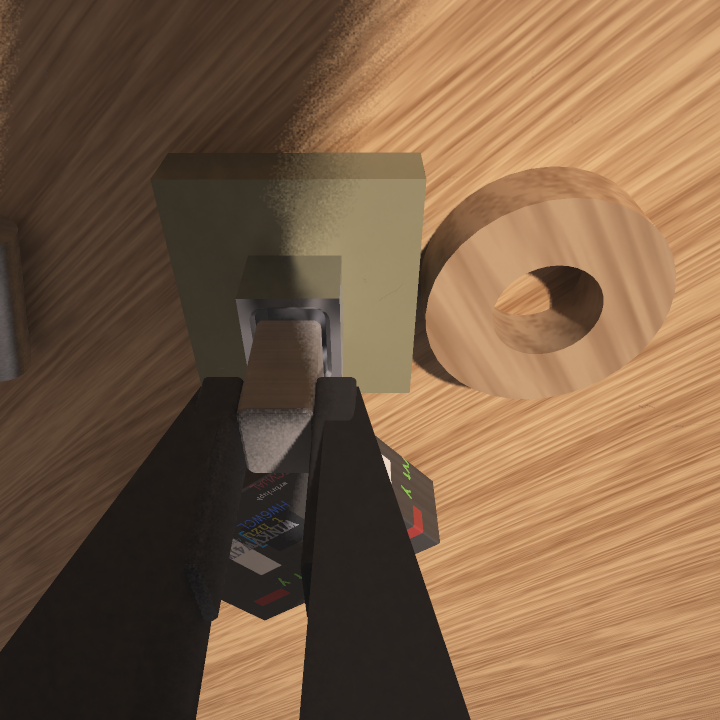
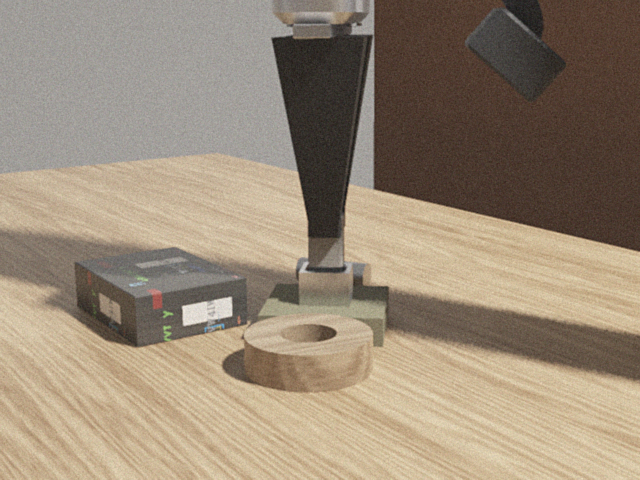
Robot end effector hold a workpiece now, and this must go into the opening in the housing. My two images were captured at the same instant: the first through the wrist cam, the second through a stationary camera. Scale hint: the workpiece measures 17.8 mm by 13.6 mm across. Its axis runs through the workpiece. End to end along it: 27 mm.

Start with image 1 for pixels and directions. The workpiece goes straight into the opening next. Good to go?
Yes. It's lined up and straight, so push it straight in.
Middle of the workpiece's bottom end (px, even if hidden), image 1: (291, 351)
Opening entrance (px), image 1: (292, 346)
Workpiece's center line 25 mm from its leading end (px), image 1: (279, 437)
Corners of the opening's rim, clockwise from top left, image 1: (252, 311), (324, 311), (328, 379), (263, 379)
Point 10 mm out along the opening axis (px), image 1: (288, 377)
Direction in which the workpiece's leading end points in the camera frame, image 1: [0.00, -0.65, 0.76]
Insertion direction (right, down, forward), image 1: [0.00, -0.65, 0.76]
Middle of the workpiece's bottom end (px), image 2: (326, 264)
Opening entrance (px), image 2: (326, 267)
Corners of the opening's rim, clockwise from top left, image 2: (309, 263), (346, 264), (343, 271), (305, 271)
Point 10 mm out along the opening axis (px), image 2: (326, 248)
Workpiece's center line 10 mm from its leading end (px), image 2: (326, 245)
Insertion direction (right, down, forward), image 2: [0.01, 0.97, 0.23]
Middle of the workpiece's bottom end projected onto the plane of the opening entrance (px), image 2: (326, 267)
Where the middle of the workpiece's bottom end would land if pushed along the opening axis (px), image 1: (292, 346)

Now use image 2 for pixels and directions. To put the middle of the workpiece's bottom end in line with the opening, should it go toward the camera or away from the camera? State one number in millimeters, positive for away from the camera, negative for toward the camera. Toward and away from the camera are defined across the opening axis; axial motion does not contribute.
0.0
